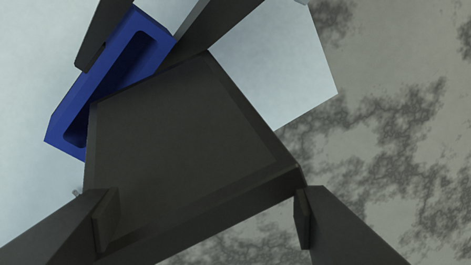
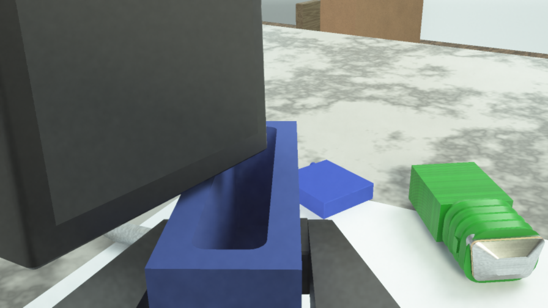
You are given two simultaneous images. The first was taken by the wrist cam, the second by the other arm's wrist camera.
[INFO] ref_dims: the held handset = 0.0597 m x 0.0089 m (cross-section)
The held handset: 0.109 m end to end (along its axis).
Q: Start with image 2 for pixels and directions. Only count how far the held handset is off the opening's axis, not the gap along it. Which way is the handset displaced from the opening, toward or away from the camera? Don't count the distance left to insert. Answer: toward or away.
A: toward

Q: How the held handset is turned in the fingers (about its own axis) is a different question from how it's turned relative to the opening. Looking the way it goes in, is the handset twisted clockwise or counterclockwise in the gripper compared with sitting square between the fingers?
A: It's twisted counterclockwise in the gripper.

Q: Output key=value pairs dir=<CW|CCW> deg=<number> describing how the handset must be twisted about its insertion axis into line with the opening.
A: dir=CCW deg=29

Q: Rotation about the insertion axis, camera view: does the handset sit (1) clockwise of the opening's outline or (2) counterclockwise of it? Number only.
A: 1

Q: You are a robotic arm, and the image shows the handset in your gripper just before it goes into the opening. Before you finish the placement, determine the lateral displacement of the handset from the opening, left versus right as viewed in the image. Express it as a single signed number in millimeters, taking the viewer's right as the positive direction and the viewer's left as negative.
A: -15.8 mm

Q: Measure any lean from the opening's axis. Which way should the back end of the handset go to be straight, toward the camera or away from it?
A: Toward the camera, by 3°.
